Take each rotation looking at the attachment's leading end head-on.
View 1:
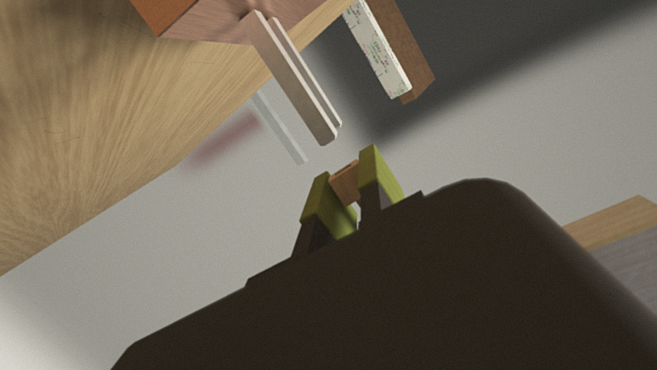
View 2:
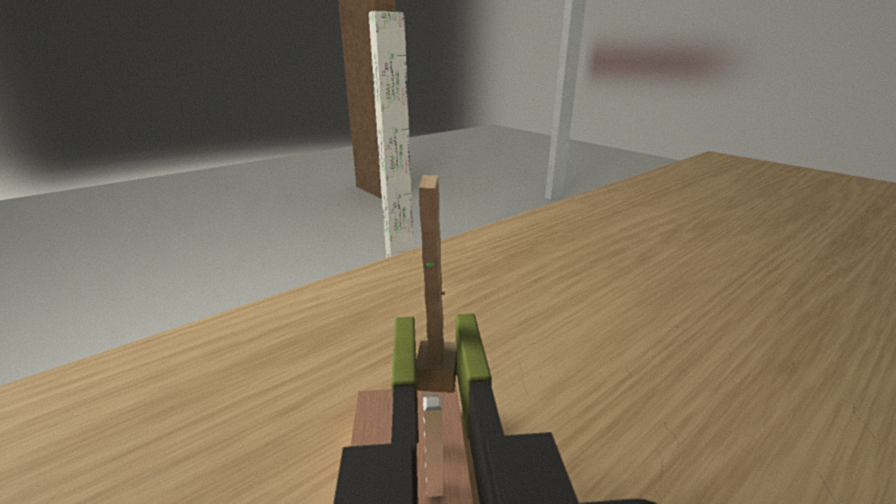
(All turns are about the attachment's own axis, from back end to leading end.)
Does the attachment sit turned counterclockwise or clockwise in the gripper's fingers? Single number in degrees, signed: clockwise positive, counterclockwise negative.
-10
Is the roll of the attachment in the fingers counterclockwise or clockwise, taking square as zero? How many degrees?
counterclockwise, 10°
